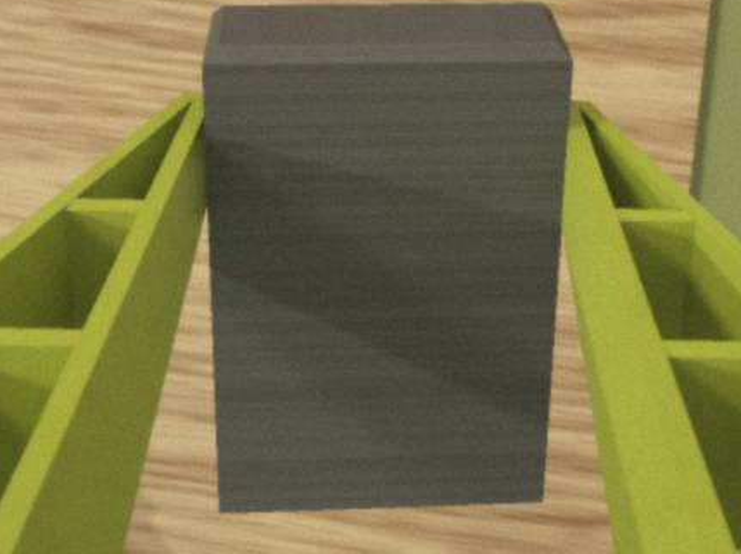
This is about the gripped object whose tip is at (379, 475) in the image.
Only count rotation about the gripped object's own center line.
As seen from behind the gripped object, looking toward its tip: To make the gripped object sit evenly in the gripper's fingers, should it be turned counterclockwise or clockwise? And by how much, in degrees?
Clockwise, 4°
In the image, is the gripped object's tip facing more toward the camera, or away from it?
Away
